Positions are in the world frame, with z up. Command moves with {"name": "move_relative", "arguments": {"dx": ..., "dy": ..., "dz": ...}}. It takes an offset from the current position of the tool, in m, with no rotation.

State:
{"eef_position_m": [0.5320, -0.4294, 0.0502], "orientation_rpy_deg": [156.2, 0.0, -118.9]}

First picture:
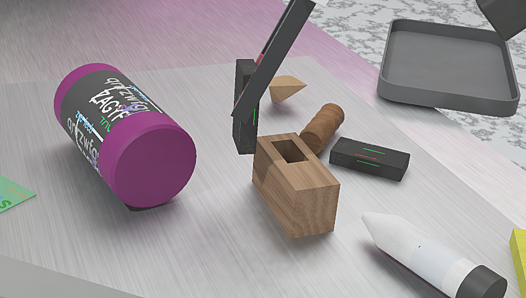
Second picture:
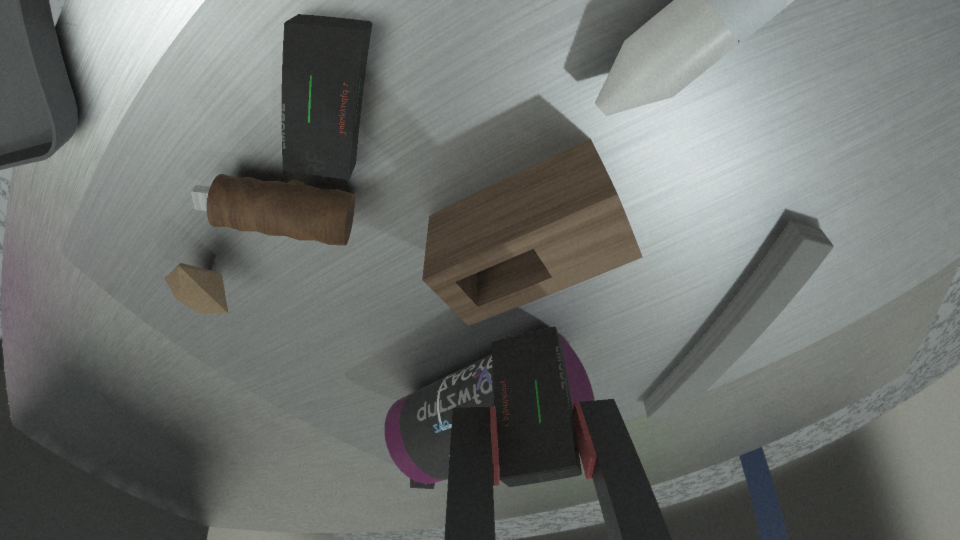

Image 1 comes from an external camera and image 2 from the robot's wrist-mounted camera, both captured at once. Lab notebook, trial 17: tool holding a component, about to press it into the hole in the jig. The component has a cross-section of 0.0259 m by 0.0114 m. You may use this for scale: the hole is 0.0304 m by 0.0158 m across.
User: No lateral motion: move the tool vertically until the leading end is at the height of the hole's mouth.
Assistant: {"name": "move_relative", "arguments": {"dx": 0.0000, "dy": 0.0000, "dz": -0.0051}}
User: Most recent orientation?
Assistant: [156.2, 0.0, -118.9]
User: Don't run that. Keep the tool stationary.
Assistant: {"name": "move_relative", "arguments": {"dx": 0.0000, "dy": 0.0000, "dz": 0.0000}}
